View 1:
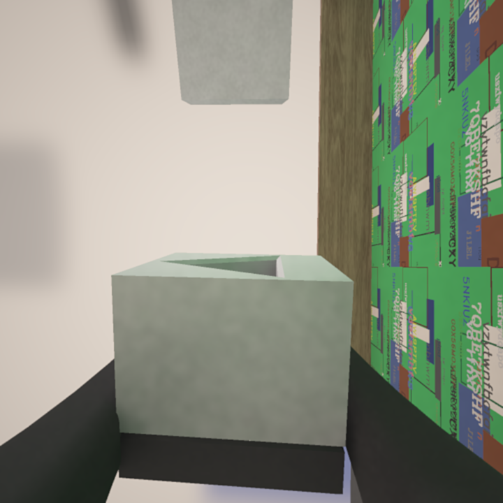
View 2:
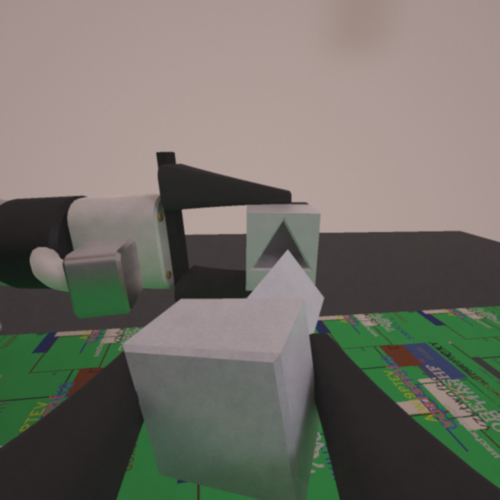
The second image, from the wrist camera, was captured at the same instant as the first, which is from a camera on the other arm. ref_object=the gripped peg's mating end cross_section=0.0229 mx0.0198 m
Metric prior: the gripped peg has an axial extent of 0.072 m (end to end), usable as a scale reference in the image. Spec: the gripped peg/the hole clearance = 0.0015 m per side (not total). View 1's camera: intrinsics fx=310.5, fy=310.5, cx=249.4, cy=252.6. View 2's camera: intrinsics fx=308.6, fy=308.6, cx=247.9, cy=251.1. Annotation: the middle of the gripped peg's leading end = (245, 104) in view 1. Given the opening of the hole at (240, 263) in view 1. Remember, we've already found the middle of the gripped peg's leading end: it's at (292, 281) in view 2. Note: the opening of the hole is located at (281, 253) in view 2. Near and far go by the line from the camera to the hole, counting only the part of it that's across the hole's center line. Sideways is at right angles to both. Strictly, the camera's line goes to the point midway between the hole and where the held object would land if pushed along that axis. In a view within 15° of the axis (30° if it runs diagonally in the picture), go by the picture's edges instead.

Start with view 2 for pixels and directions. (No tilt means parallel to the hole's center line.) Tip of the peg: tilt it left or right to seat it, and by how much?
Left by 19°

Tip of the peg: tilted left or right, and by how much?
Right by 19°

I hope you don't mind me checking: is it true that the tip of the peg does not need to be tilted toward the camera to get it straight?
No

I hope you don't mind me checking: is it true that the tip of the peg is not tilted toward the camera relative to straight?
Yes

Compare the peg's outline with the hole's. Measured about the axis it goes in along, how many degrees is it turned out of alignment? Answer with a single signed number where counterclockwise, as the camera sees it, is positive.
+10 degrees

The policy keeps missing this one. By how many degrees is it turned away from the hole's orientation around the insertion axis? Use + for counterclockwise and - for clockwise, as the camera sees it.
10°

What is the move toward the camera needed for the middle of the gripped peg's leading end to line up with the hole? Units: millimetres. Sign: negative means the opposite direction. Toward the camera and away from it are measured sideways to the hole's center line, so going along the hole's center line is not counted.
+1
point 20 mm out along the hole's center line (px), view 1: (241, 169)
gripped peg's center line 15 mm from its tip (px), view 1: (244, 15)
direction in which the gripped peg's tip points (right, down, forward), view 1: [0.01, 0.90, 0.45]
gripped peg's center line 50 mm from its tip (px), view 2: (249, 355)
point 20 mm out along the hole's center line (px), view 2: (286, 267)
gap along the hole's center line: 34 mm
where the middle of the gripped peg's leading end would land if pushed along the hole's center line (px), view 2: (283, 254)
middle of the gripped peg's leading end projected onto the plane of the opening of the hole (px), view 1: (244, 262)
